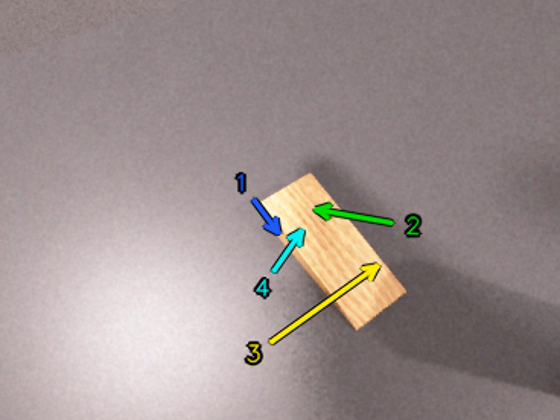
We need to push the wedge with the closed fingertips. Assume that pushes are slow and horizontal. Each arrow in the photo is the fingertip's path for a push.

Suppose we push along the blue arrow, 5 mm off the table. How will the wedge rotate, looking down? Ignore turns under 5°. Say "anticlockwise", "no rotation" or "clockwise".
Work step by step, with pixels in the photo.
The push goes from (254, 200) to (278, 232).
In the photo, it goes mostly down.
The center of mass is at (319, 235).
The push's line passes left of the center of mass.
Pushing down, left of the center of mass, turns it counterclockwise.
Answer: anticlockwise
